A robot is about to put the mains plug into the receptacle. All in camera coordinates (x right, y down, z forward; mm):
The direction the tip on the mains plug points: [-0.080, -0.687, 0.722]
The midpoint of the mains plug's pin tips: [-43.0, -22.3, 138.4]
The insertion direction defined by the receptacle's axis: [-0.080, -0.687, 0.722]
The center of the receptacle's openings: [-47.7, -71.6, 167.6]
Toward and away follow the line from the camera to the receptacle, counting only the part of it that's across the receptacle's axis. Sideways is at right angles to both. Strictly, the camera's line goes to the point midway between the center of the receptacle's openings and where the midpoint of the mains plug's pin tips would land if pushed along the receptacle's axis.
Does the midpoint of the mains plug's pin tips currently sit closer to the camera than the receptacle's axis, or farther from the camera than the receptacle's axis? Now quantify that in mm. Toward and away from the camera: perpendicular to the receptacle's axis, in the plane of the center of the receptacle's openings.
14.0 mm farther
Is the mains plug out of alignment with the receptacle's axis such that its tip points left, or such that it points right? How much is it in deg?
0°
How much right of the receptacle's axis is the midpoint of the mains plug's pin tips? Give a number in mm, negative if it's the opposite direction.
7.0
